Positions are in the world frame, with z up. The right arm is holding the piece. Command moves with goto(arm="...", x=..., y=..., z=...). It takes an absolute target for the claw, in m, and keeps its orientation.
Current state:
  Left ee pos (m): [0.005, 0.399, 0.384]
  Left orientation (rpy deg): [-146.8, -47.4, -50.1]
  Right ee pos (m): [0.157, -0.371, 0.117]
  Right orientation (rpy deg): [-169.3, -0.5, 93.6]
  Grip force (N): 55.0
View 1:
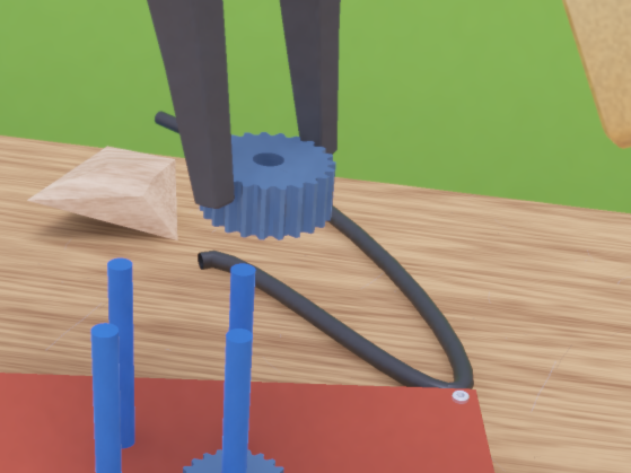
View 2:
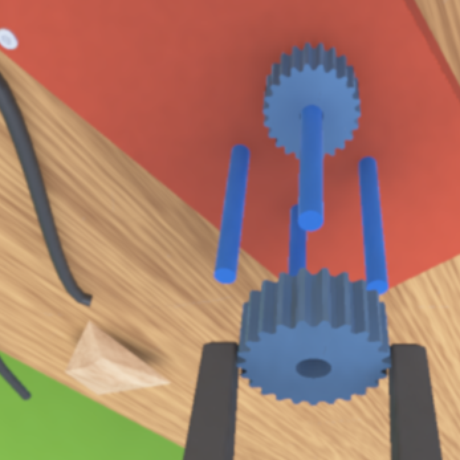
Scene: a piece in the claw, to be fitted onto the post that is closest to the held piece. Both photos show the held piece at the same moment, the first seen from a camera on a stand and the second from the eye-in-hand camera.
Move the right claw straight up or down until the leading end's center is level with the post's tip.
goto(arm="right", x=0.157, y=-0.371, z=0.082)
